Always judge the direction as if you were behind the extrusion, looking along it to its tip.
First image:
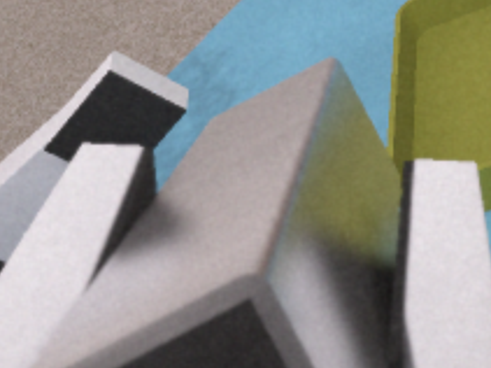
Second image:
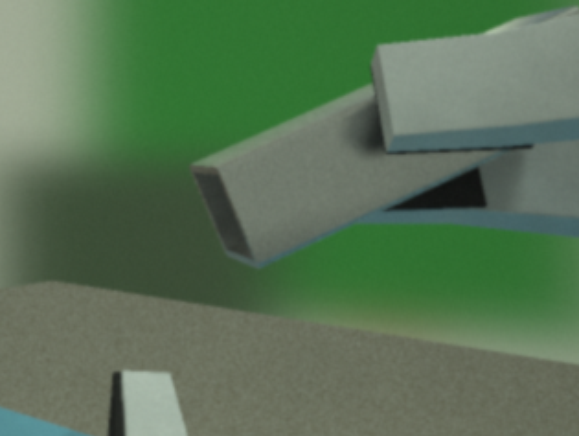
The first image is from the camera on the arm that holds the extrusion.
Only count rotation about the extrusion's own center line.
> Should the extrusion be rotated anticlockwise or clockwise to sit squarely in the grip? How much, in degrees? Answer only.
Clockwise, 30°

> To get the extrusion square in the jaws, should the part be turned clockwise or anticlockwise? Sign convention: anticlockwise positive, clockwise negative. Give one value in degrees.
-30
